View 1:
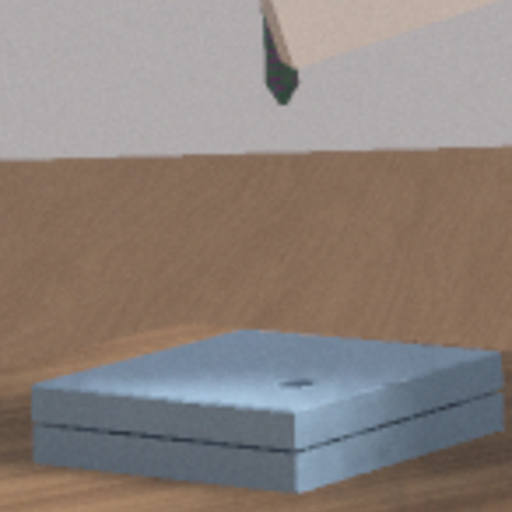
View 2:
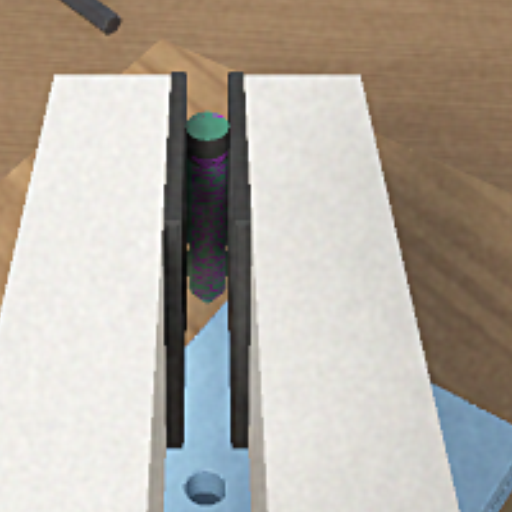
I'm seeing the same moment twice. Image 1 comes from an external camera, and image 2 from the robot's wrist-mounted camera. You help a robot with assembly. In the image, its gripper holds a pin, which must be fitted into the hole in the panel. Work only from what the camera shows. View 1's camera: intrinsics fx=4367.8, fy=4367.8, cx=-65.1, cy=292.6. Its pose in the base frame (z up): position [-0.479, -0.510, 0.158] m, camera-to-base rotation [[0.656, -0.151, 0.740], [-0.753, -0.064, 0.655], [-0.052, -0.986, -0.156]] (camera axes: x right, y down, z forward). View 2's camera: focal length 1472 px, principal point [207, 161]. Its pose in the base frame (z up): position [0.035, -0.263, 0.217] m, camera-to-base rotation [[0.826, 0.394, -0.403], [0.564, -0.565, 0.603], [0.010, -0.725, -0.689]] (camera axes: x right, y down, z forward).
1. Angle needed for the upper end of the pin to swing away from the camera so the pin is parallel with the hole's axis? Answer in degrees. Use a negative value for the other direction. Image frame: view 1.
1
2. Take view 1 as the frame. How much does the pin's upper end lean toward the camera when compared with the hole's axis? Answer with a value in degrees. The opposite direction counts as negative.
1
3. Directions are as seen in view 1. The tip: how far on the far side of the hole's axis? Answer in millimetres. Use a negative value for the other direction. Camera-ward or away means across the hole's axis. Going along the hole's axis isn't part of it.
-0.1
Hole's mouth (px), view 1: [295, 383]
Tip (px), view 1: [283, 104]
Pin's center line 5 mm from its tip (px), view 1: [281, 66]
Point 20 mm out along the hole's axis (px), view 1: [289, 232]
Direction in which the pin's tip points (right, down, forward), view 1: [0.06, 0.98, 0.16]
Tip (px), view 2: [207, 300]
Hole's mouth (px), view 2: [205, 486]
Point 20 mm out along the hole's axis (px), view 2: [207, 392]
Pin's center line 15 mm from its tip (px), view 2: [207, 205]
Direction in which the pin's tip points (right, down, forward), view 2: [0.00, 0.73, 0.68]
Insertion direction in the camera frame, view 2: [-0.01, 0.72, 0.69]
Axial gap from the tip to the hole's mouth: 36.8 mm
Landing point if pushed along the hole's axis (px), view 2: [204, 486]
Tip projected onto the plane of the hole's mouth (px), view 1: [294, 383]
